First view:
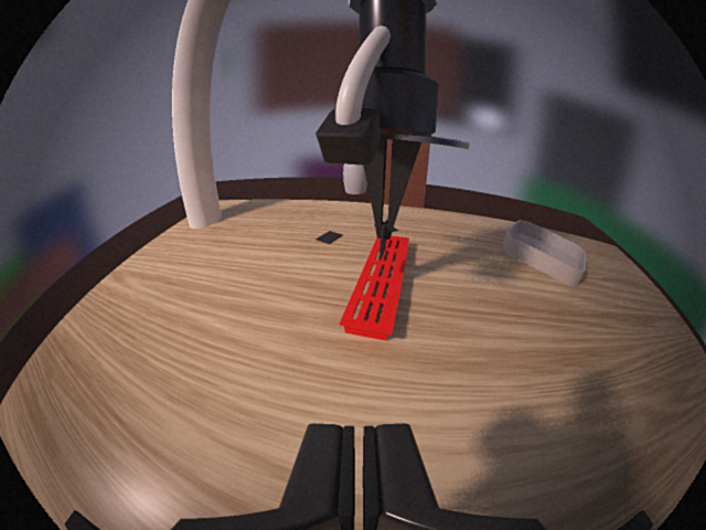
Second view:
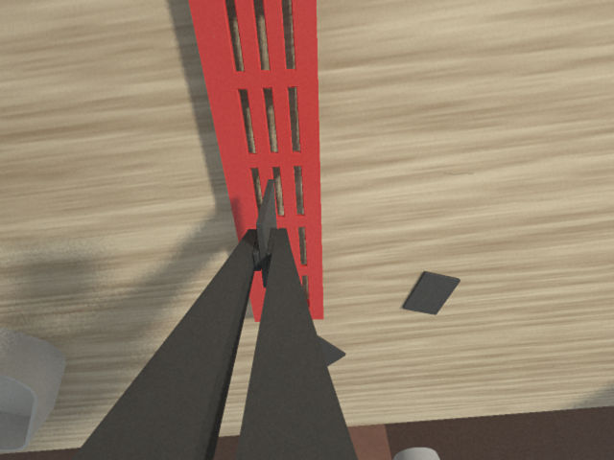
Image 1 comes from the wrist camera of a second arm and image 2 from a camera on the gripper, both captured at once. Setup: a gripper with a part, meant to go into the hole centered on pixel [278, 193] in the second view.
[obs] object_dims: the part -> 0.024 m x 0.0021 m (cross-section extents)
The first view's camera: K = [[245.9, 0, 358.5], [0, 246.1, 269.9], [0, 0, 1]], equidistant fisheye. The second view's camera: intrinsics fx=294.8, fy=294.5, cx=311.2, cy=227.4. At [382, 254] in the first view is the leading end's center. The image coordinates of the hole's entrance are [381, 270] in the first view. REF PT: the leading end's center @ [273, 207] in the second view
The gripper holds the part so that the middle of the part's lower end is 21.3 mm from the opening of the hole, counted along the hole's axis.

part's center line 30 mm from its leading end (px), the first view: [384, 226]
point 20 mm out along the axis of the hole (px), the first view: [383, 253]
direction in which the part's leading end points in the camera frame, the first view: [-0.01, 0.83, 0.56]
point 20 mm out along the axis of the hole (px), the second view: [274, 215]
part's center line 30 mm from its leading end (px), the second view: [264, 254]
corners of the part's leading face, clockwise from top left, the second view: [267, 179], [273, 179], [277, 233], [272, 233]
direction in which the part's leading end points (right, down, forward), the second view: [-0.02, -0.53, 0.85]
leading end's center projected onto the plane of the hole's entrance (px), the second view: [277, 185]
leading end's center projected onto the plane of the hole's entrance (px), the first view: [381, 272]

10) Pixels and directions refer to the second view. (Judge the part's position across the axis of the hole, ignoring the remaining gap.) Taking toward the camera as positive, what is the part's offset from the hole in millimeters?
4 mm

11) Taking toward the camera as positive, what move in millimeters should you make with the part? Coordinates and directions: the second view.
-4 mm

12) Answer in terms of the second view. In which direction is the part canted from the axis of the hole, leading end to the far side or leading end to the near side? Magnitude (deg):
0°

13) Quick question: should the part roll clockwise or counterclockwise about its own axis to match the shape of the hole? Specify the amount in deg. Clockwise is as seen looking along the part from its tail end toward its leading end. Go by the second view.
counterclockwise, 2°

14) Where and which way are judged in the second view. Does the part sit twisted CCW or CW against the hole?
It sits twisted 2° CW.
